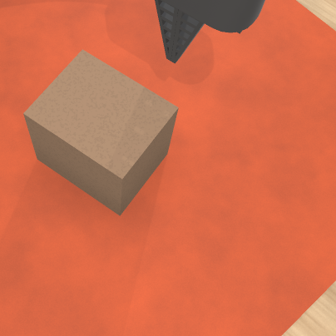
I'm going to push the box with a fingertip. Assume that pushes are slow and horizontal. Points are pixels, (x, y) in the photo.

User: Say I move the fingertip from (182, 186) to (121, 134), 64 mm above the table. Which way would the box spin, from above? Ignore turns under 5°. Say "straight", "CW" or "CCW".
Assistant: straight
